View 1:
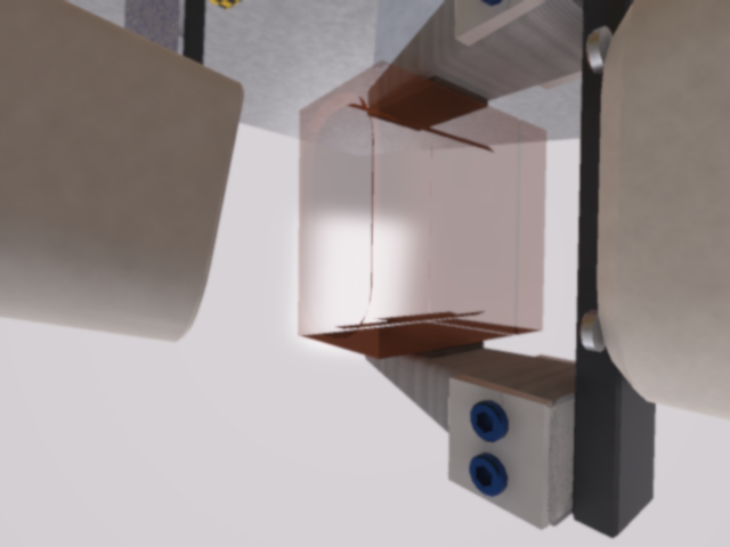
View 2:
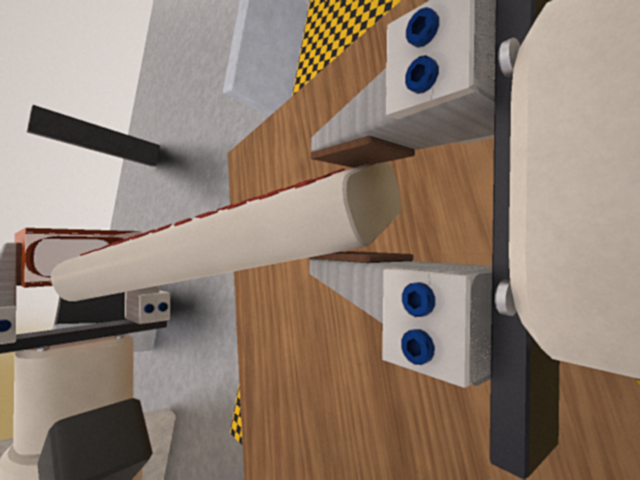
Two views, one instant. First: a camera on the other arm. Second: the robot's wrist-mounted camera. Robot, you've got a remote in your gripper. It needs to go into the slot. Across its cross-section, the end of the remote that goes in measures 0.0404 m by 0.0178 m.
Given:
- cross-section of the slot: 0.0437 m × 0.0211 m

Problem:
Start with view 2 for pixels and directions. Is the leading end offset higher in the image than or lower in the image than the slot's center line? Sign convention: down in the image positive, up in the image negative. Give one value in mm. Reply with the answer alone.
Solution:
6
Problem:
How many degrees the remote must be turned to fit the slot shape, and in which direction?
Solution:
21° clockwise
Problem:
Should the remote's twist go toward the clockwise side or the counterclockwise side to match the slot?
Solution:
clockwise
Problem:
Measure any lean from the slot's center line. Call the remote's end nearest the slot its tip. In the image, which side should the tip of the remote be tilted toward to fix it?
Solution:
Right
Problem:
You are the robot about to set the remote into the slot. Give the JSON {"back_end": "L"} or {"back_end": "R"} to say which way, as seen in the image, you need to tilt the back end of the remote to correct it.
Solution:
{"back_end": "L"}
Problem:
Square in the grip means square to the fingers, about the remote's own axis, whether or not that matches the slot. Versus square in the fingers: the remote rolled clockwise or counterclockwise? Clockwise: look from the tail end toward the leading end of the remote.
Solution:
Counterclockwise
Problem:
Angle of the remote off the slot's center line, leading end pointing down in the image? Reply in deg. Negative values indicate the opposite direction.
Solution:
9
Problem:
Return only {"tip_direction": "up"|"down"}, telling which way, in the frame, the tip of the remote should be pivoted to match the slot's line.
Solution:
{"tip_direction": "up"}
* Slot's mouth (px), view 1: (332, 217)
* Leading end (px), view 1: (213, 205)
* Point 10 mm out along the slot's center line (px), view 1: (286, 213)
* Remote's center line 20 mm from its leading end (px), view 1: (45, 152)
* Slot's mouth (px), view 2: (88, 256)
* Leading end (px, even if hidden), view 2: (100, 269)
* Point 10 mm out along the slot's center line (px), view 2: (93, 256)
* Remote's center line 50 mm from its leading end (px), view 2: (167, 251)
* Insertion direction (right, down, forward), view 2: [-0.71, 0.04, 0.71]
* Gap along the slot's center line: 25 mm
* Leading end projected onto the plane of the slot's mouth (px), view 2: (87, 268)
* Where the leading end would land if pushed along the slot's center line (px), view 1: (350, 218)
